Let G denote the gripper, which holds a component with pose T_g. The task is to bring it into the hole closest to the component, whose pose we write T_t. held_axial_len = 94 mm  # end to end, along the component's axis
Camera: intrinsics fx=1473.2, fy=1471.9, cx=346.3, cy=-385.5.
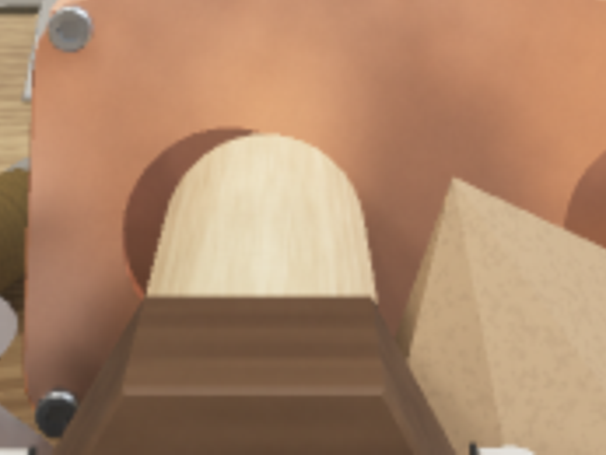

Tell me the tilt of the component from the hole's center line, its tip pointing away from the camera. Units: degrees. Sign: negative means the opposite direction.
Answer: 0.4

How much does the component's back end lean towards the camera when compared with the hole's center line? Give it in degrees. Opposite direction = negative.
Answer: 0.4

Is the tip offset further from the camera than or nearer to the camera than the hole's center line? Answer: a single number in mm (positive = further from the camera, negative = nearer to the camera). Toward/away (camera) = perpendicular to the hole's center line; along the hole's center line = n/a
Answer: 0.1

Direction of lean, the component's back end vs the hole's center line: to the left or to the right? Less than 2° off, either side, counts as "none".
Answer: none

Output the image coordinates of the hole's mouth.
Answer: (227, 235)

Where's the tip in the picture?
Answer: (264, 237)

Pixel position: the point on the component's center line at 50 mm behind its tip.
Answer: (258, 390)

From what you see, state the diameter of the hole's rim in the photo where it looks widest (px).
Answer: 217 px

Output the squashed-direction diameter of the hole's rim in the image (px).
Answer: 208 px

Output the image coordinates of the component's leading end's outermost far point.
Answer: (258, 341)

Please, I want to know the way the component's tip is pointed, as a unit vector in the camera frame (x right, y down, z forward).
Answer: [-0.04, 0.08, 1.00]

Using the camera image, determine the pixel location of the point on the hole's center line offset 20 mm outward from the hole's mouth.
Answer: (222, 287)

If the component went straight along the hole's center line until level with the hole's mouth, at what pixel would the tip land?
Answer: (264, 237)

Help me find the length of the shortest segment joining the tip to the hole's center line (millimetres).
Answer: 5.4 mm
